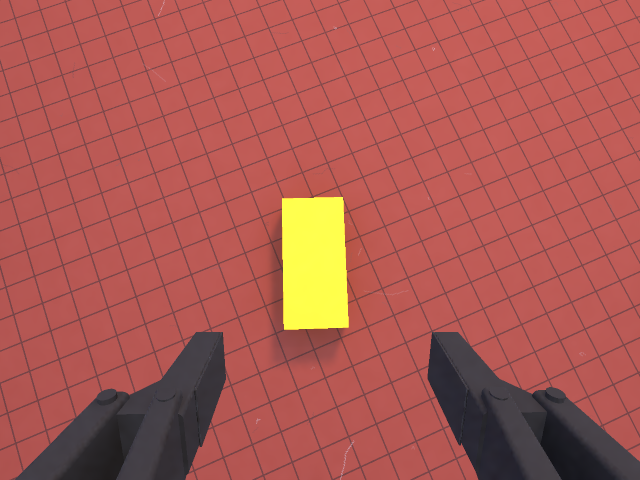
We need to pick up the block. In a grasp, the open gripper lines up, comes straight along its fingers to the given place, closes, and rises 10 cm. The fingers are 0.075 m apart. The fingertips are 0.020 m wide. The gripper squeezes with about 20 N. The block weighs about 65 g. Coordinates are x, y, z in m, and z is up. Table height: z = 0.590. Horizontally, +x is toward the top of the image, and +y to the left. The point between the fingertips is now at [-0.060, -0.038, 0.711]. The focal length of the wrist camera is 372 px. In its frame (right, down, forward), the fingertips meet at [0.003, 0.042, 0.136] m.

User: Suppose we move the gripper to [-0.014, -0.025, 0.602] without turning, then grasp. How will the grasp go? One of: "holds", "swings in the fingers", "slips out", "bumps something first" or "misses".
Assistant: holds

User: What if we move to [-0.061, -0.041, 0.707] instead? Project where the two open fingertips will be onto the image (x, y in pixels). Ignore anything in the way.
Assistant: [236, 357] and [435, 357]

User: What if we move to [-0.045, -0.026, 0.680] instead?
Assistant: [215, 311] and [380, 311]
